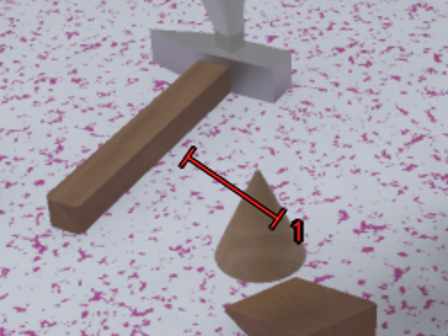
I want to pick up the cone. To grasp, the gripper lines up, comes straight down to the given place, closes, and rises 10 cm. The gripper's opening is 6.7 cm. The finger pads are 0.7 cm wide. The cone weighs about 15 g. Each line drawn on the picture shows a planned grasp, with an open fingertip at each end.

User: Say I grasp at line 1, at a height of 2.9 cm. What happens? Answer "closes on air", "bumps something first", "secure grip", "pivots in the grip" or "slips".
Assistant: secure grip
